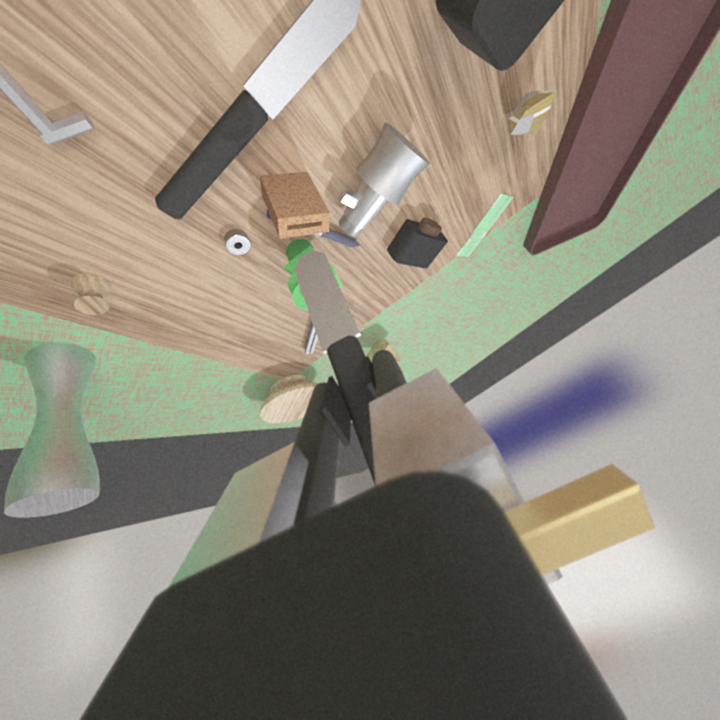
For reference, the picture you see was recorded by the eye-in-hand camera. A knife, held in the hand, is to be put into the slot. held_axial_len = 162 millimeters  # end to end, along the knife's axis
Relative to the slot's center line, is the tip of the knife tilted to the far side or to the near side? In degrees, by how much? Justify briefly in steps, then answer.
Tip at (306, 254)
50 mm back along its center line: (329, 312)
If it were straight, that would be at (333, 313)
The difference has a component of 1.9 px to the near side
At about 1.08 px/mm, that's 1.9 / 1.08 = 1.8 mm
Its rear end leans asin(1.8 / 50) = 2° that way, so its tip points to the far side
Answer: 2° to the far side
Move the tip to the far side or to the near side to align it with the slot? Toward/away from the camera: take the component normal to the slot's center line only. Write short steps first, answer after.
Tip at (306, 254), slot at (304, 225)
Gap along the axis ≈ 21.9 mm
Pushed straight in, it lands at (296, 232)
Its miss has a component of 2.8 px to the far side
Scale that way ≈ 1.27 px/mm
Offset = 2.8 / 1.27 = 2.2 mm
Answer: Near side
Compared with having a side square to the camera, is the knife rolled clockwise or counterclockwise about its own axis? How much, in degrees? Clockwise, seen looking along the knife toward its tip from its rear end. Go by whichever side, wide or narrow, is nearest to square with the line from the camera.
11° counterclockwise
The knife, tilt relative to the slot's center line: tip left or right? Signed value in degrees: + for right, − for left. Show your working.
Tip at (306, 254)
50 mm back along its center line: (329, 312)
If it were straight, that would be at (333, 313)
The difference has a component of 2.9 px left
At about 1.79 px/mm, that's 2.9 / 1.79 = 1.6 mm
Its rear end leans asin(1.6 / 50) = 2° that way, so its tip points right
Answer: 2
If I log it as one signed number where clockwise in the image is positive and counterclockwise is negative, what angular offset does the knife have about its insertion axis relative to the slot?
-28°
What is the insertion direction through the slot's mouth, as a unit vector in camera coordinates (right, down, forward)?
[-0.37, -0.80, 0.46]
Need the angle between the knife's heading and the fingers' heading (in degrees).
46
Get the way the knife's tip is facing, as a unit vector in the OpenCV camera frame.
[-0.33, -0.80, 0.50]
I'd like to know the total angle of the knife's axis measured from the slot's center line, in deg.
3
